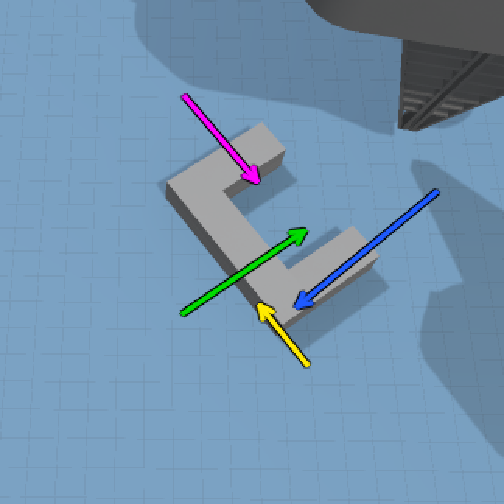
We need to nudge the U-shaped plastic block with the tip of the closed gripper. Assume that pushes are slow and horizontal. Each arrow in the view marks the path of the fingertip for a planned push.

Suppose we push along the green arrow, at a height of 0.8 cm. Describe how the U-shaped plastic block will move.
It slides, and turns counterclockwise by about 40° (seen from above).
